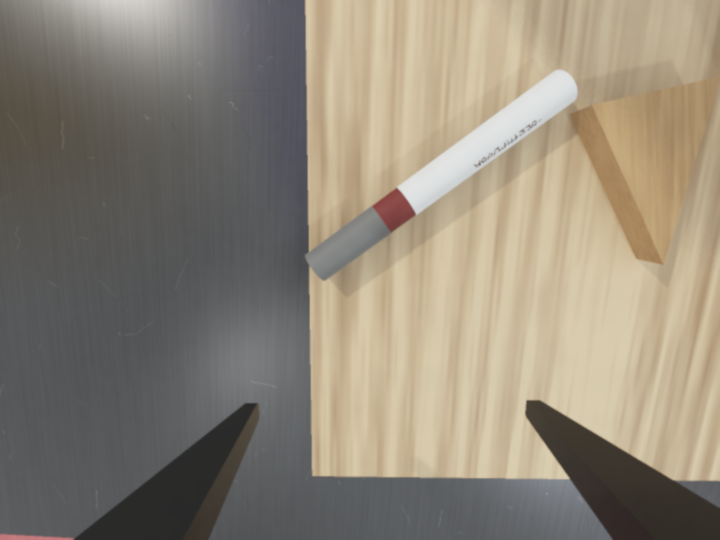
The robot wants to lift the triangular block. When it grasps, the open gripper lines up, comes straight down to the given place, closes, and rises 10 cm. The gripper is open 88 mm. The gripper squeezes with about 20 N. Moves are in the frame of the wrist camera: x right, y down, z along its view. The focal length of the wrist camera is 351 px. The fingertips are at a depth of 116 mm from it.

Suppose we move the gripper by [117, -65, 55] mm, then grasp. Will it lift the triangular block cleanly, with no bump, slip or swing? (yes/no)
yes
